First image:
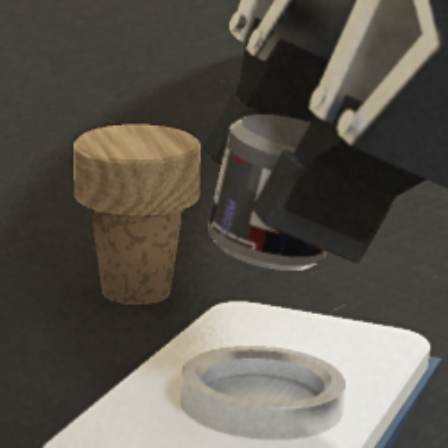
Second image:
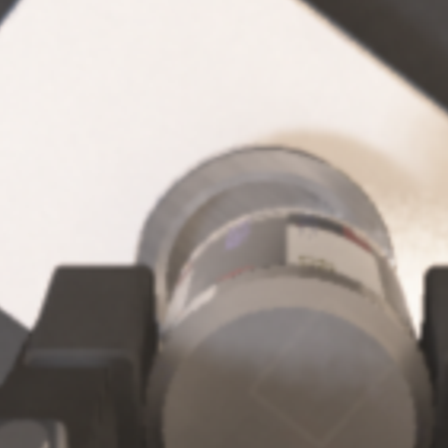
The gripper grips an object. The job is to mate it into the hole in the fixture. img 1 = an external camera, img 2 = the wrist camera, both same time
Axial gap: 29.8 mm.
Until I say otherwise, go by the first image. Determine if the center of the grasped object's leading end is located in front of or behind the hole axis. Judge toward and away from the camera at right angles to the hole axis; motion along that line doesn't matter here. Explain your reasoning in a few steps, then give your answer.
The first image: leading end at (264, 248), hole at (263, 374)
The second image: leading end at (289, 318), hole at (265, 282)
Let g be the gap along the axis, d the offset away from the first image's camera, and s the offset to the right in the first image
s ≈ -1.7 mm
In the first image it looks 27.4 mm out along the axis: 0.93 g + 0.38 d = 27.4
In the second image it looks 0.7 mm across the axis (right is positive): 0.72 d - 0.69 s = 0.7
Solving: g = 29.7 mm, d = -0.7 mm
So: in front
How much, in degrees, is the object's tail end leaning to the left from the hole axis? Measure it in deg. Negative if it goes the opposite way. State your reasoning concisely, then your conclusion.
Leading end at (264, 248)
20 mm back along its center line: (286, 162)
If it were straight, that would be at (271, 159)
The difference has a component of 15.2 px to the right
At about 4.72 px/mm, that's 15.2 / 4.72 = 3.2 mm
Its tail end leans asin(3.2 / 20) = 9° that way, so its leading end points to the left
So: -9
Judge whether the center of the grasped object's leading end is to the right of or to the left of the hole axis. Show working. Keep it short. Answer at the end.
Leading end at (264, 248), hole at (263, 374)
Gap along the axis ≈ 29.8 mm
Pushed straight in, it lands at (255, 375)
Its miss has a component of 7.7 px to the left
Scale that way ≈ 4.45 px/mm
Offset = 7.7 / 4.45 = 1.7 mm
So: left
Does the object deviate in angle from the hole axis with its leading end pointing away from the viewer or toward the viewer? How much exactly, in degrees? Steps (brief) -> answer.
If it were straight, the object would be seen about 73° from end-on
It's seen about 70° from end-on
Its tail end leans 73 - 70 = 3° toward the viewer, so its leading end points away from the viewer
So: 3° away
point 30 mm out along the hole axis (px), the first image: (272, 247)
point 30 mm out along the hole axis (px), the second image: (289, 335)
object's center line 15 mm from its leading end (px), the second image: (289, 373)
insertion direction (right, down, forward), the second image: [-0.11, -0.02, 0.99]
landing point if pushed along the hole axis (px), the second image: (265, 268)
